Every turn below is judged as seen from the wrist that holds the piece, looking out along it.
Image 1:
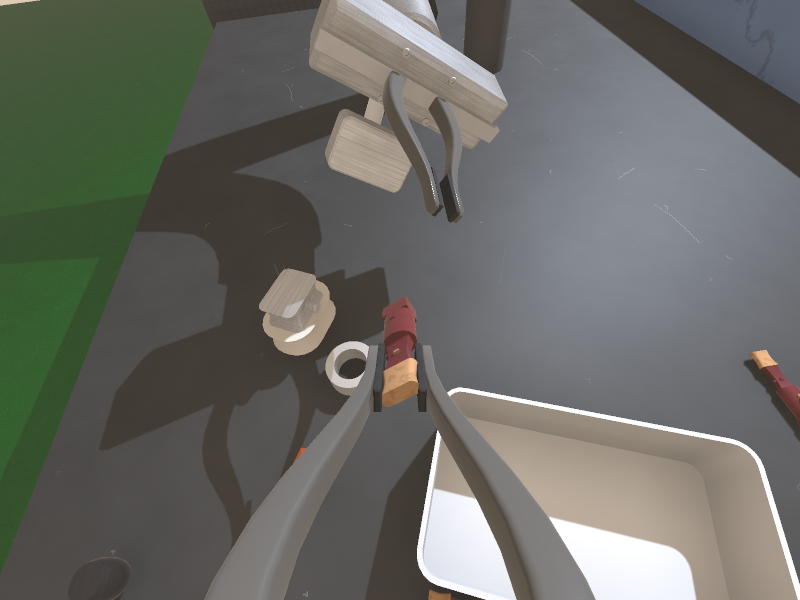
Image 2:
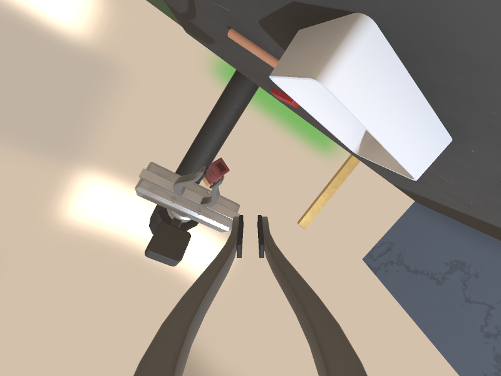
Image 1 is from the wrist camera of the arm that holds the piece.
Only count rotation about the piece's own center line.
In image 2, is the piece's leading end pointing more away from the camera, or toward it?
Toward
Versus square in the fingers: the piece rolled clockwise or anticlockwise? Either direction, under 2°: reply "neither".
Anticlockwise
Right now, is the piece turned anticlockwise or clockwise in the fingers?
Anticlockwise
